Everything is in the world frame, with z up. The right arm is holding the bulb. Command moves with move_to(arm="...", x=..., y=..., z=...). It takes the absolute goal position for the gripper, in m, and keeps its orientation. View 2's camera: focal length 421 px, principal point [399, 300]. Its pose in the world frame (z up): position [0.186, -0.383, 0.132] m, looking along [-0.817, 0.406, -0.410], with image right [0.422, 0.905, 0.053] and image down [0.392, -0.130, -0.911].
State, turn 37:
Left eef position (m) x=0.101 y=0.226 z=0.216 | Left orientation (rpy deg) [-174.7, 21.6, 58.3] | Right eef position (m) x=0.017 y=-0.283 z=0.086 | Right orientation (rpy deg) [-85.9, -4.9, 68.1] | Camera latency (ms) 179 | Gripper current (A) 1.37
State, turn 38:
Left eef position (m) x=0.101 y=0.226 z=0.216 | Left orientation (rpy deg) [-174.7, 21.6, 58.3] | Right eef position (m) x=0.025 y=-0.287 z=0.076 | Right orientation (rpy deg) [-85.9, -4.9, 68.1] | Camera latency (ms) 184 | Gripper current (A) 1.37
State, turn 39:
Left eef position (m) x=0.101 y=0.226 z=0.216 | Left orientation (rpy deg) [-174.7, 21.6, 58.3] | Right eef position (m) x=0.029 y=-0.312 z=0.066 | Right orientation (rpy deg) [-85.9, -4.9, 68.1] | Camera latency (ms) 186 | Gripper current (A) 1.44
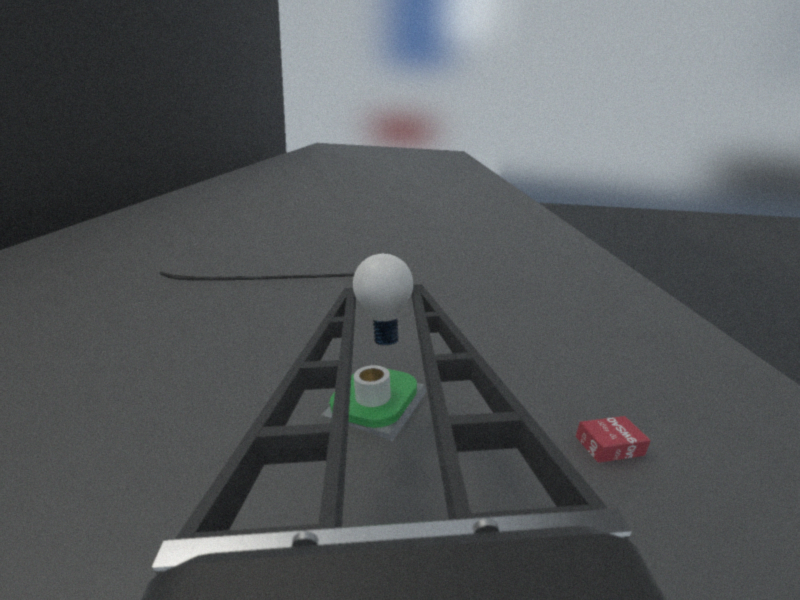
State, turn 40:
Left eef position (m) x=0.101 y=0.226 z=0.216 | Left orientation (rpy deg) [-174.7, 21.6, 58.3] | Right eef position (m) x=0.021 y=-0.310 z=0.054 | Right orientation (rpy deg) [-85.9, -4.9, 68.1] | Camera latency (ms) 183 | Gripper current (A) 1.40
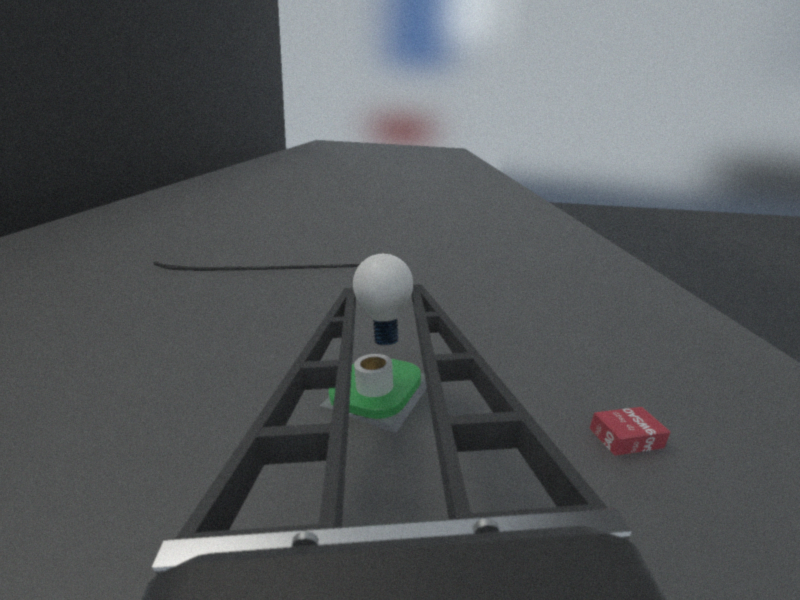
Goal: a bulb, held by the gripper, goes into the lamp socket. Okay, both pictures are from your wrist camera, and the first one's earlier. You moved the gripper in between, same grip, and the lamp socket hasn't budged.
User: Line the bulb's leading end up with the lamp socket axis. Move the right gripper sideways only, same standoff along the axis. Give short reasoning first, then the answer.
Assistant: Now at x=0.021 y=-0.310 z=0.054
Move by x=-0.003 y=-0.006 z=-0.001
x: 0.021 - 0.003 = 0.018
y: -0.310 - 0.006 = -0.316
z: 0.054 - 0.001 = 0.053
Answer: move_to(arm="right", x=0.018, y=-0.316, z=0.053)
